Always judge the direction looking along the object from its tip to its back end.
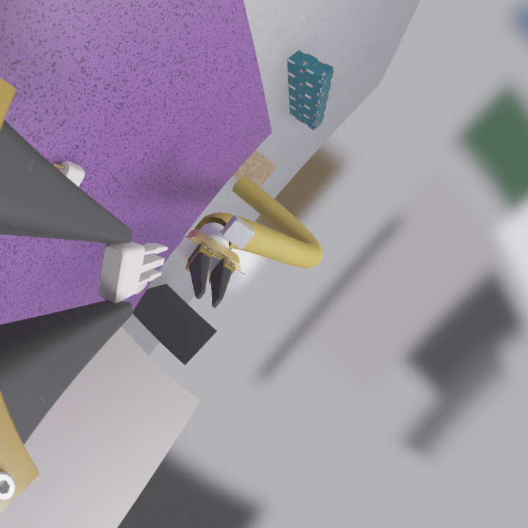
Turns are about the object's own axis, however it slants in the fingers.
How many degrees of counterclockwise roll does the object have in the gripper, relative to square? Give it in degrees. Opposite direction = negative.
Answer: 17
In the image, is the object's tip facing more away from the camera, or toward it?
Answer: away
